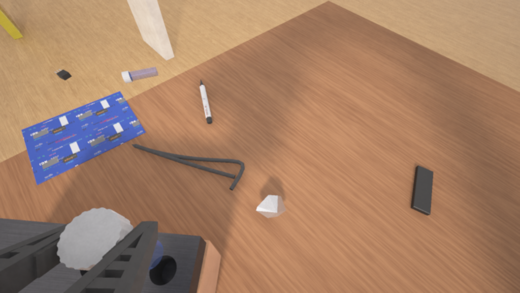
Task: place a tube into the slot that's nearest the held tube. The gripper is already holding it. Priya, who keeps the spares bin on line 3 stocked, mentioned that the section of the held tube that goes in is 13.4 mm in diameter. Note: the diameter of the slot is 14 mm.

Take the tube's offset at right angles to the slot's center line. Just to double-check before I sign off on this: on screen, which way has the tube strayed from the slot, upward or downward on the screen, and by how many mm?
Upward, 4.6 mm

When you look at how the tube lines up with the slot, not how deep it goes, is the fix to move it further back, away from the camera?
No

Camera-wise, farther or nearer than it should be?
Farther
